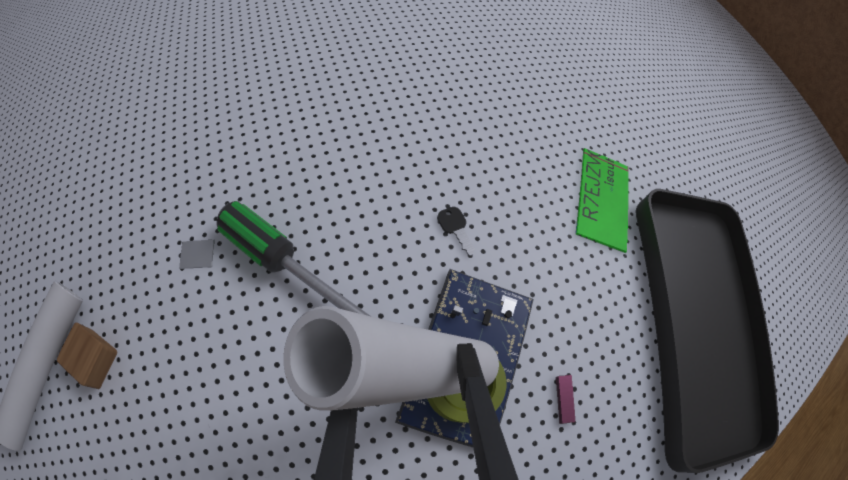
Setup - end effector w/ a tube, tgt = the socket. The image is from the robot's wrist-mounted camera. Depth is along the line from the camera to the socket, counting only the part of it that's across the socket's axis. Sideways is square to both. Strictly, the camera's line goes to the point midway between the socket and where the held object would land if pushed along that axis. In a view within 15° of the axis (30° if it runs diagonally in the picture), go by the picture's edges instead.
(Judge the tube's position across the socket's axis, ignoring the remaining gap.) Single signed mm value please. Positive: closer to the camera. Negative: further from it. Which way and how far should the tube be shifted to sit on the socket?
4.0
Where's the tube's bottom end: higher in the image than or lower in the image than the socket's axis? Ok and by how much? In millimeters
higher, 7.5 mm
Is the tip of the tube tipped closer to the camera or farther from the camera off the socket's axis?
farther
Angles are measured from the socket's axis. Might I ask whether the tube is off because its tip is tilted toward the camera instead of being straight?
No
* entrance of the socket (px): (468, 382)
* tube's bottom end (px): (474, 365)
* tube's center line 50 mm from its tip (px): (438, 364)
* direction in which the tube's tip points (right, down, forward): [0.41, 0.29, 0.86]
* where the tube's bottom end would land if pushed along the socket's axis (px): (468, 368)
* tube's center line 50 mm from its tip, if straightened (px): (503, 347)
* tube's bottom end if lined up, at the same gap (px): (474, 380)
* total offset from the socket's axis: 8.5 mm
